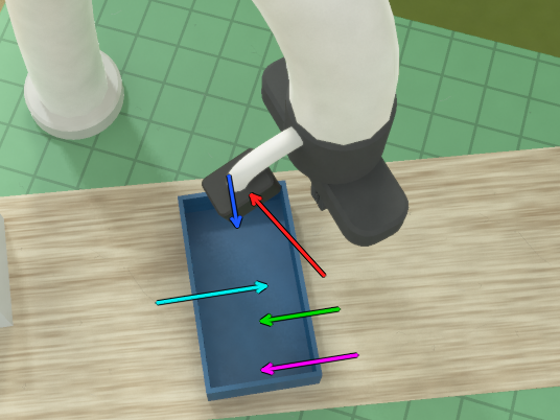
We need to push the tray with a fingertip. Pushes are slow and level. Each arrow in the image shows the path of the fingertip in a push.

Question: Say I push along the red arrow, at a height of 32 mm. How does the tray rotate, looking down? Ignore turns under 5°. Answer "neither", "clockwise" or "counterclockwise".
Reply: counterclockwise
